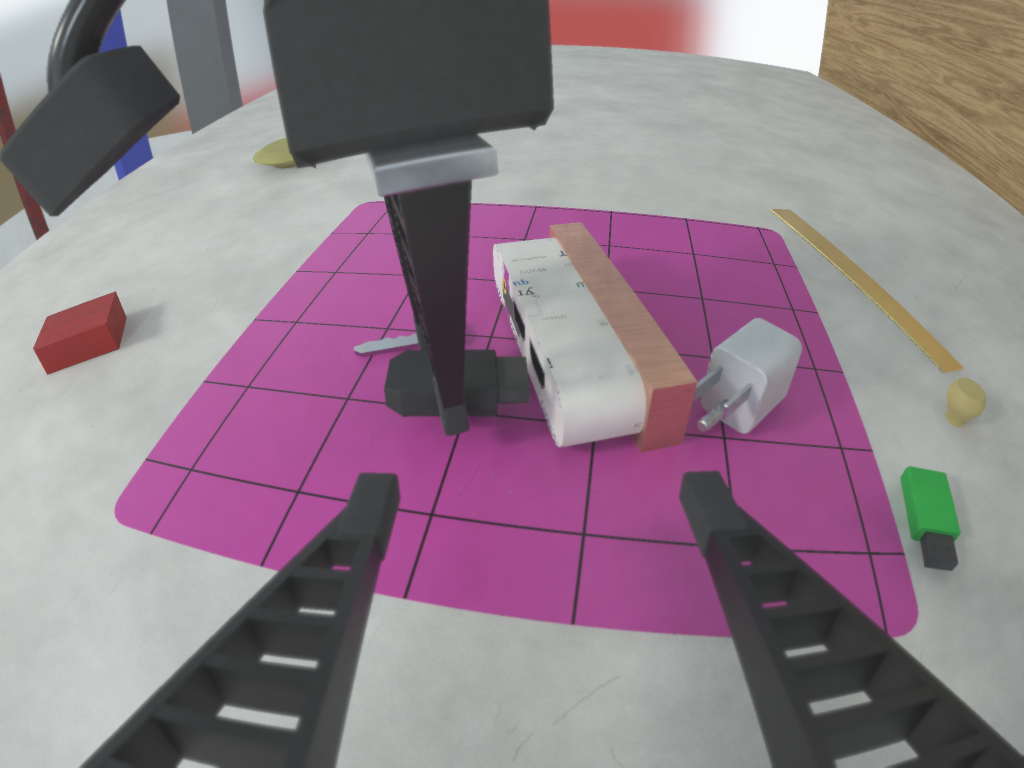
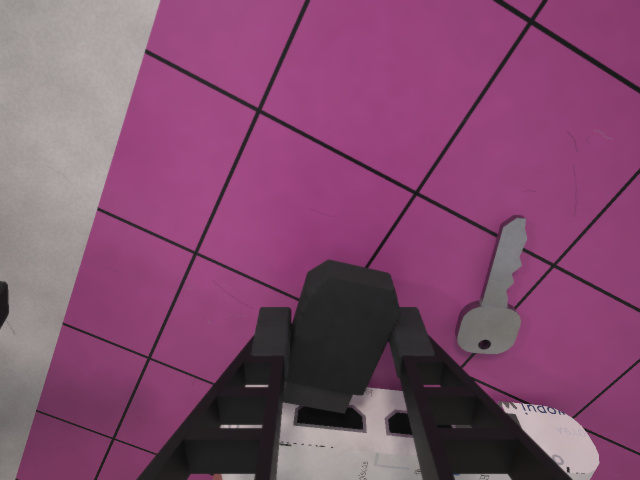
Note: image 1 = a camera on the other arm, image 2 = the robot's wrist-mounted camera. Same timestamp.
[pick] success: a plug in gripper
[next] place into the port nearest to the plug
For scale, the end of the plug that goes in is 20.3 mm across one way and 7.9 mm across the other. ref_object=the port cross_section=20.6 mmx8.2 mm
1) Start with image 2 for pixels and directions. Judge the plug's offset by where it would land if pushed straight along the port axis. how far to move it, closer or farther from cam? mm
closer, 1.5 mm

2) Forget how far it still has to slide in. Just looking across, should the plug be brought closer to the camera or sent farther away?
closer

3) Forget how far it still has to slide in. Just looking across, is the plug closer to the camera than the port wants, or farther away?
farther away

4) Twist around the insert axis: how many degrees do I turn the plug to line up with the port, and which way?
3°, clockwise

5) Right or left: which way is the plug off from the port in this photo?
It's off to the left.

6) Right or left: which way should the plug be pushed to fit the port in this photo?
It should be pushed to the right.

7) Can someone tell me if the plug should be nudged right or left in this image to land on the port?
It should be nudged right.

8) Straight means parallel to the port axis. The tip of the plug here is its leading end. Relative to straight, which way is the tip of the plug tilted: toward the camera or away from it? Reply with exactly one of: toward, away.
away

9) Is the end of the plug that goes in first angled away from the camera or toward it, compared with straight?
away

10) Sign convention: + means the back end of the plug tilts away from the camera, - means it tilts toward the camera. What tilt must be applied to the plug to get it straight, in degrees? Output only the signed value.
+3

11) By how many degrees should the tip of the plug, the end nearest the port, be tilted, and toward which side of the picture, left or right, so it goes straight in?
10° to the right

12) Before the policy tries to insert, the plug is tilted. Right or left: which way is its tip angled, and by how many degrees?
Left, 10 degrees
